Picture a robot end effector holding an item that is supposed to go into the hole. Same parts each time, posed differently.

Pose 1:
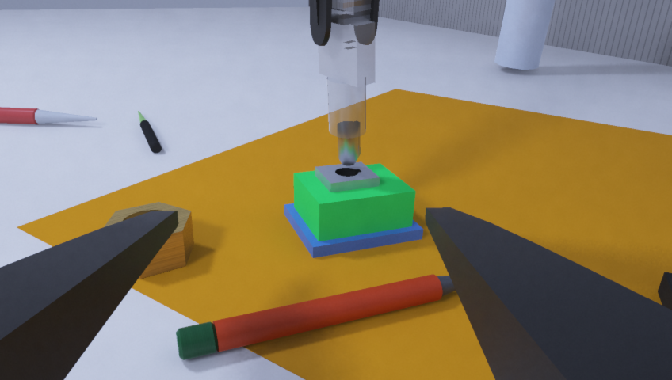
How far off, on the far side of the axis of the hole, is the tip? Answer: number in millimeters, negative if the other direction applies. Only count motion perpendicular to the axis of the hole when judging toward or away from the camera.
4
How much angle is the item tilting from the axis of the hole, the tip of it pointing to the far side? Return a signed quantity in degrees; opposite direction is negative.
5
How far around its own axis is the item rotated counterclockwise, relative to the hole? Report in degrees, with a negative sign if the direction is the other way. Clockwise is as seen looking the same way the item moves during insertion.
16
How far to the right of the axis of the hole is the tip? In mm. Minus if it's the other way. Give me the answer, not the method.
1

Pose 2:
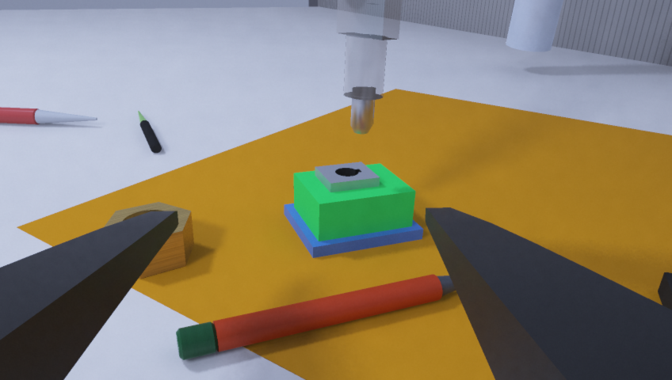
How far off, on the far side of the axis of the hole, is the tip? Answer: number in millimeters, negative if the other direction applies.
-4
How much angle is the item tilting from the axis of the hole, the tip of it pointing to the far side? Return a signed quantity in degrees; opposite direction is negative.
-1
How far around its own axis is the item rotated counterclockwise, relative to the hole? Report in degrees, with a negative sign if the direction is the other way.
20
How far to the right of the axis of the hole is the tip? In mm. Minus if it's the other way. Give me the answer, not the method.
6

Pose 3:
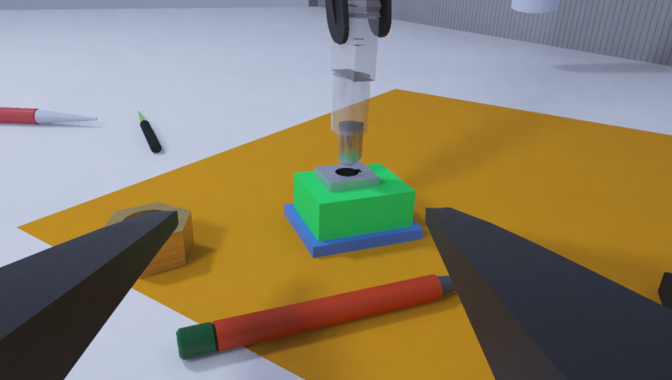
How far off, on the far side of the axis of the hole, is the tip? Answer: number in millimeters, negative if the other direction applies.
0
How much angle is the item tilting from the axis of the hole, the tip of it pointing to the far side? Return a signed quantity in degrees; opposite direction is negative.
0
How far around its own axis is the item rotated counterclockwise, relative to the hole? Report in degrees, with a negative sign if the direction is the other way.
0
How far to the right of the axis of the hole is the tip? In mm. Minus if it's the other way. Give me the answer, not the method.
0

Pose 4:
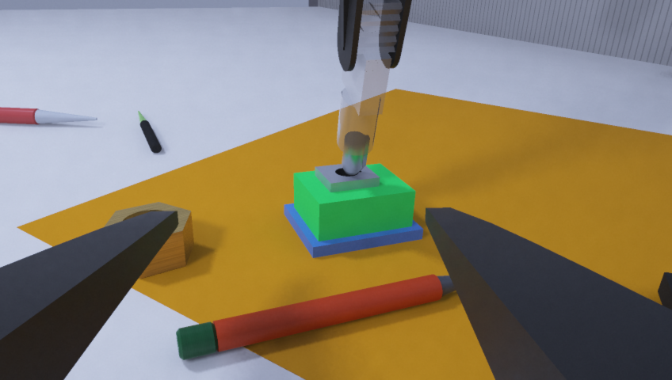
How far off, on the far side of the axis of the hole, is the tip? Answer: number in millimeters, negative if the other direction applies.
-1
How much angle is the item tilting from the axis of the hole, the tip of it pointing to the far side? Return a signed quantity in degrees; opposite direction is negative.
20
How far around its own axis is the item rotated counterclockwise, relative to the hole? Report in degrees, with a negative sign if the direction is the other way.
-6
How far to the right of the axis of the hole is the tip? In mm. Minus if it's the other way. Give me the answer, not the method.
2

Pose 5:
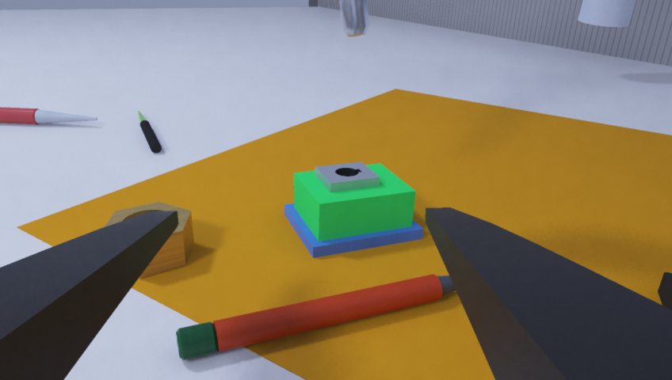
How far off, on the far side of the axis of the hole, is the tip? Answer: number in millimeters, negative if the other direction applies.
-2
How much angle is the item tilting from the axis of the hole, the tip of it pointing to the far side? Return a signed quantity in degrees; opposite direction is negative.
-15
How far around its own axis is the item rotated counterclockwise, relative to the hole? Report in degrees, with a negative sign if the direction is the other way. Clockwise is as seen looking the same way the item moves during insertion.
-12
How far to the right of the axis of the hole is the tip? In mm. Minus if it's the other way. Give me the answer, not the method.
1

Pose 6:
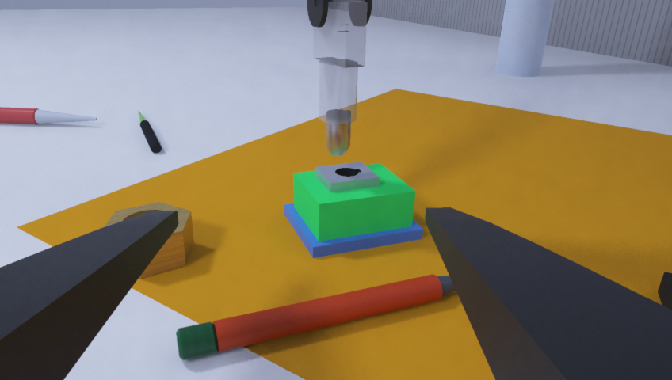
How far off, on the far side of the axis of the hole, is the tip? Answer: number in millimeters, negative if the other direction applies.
-2
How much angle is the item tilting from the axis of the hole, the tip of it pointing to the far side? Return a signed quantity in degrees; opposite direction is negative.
0
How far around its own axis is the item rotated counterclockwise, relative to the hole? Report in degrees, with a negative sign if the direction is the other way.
9
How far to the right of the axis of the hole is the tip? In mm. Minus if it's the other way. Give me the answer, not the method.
-5

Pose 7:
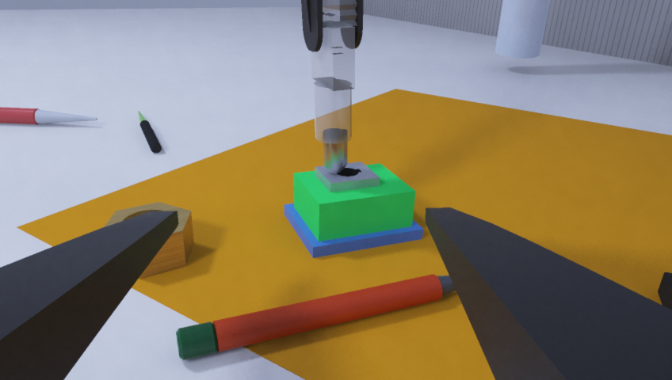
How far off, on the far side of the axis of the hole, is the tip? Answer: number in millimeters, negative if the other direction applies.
0
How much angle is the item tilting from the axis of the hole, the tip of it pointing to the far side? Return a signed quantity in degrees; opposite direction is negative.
1
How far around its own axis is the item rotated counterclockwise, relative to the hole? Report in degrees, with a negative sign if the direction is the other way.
0
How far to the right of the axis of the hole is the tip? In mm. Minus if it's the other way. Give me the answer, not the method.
-6

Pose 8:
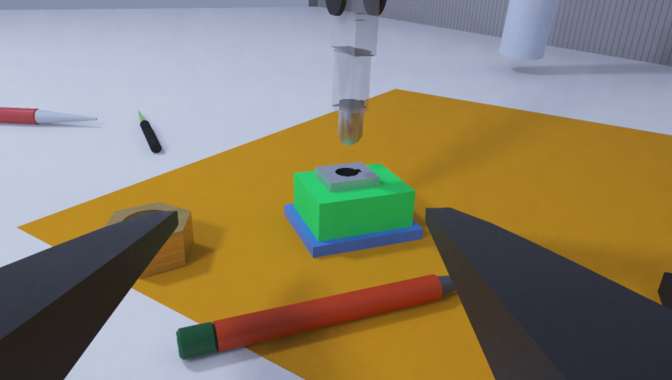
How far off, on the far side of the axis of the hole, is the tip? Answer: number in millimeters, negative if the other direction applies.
0
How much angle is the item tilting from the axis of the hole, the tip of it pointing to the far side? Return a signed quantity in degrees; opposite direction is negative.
0
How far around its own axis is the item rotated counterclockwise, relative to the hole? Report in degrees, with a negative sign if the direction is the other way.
0
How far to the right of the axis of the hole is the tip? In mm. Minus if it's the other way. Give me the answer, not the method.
0
